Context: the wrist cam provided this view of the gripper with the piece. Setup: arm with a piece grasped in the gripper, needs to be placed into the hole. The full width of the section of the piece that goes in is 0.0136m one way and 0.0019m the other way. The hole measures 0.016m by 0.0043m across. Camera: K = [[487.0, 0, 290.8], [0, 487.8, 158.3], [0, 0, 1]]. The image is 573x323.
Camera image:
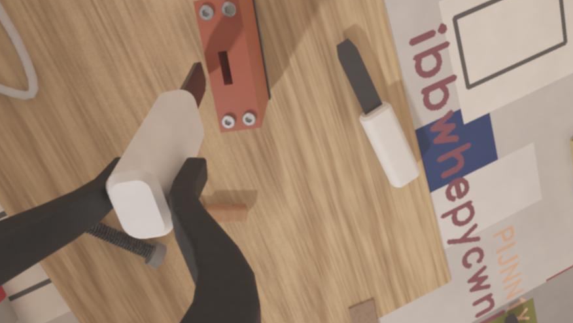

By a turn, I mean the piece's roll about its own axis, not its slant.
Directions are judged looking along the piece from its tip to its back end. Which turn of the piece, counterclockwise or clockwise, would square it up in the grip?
Counterclockwise
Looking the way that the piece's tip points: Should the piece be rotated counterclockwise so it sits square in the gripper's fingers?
No
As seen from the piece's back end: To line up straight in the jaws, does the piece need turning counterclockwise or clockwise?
Clockwise
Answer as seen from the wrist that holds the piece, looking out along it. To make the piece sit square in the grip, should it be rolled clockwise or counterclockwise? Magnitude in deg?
Clockwise, 10°
